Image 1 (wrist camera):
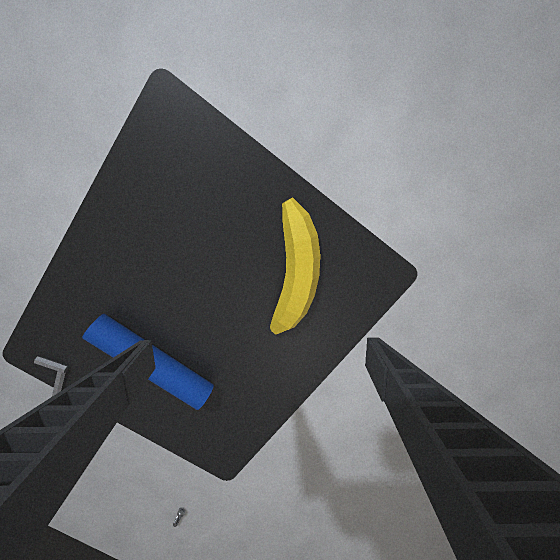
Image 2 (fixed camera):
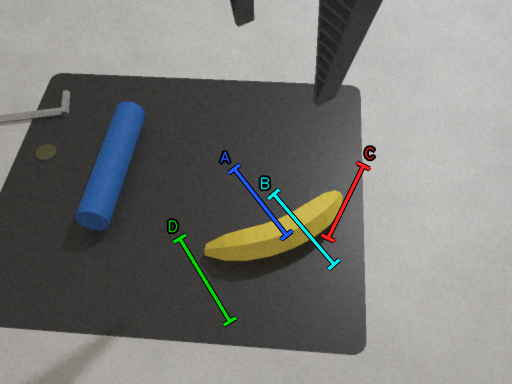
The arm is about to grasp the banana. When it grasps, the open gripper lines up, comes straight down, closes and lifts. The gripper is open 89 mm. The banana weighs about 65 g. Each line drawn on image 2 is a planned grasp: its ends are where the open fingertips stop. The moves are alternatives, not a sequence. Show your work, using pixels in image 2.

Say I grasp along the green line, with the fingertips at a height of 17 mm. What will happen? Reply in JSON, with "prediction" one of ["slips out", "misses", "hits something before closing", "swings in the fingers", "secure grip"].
Open fingertips: (179, 238) and (229, 321)
Way in: clear.
Between the pads: nothing. They close 16 mm to the side of it.
Answer: {"prediction": "misses"}

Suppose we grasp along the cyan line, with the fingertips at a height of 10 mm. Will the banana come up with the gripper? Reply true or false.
Open fingertips: (273, 194) and (333, 264)
Way in: clear.
The fingers overlap it by 17 mm from their tips.
Width at the pads: 31 mm
Once gripped, the pads press on it head-on.
Weight: about 65 g
Center of mass: (282, 230), 18 mm horizontally from the middle of where it's gripped
The pads can hold that.
Answer: true
